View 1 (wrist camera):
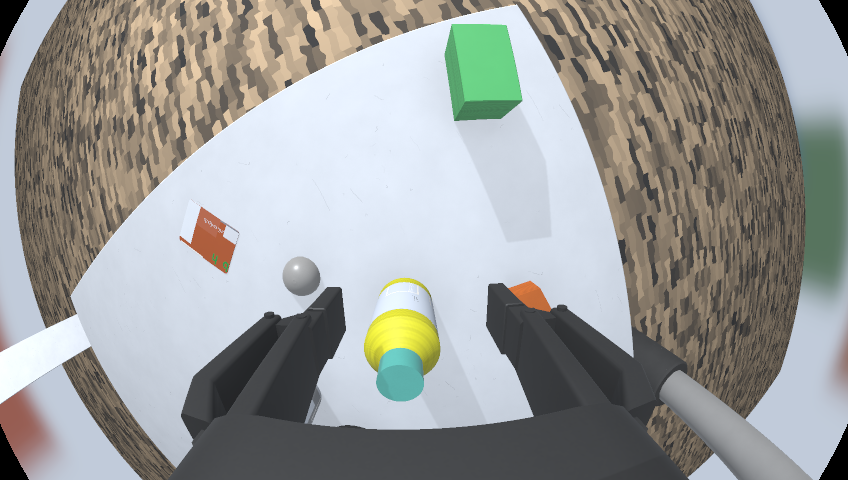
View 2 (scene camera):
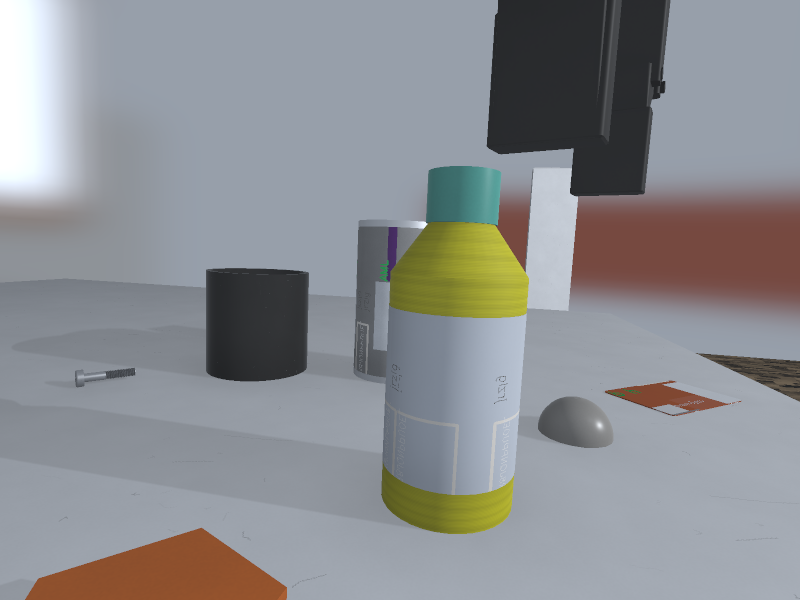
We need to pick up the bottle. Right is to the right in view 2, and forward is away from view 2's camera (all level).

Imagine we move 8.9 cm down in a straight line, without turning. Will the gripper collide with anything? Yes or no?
No
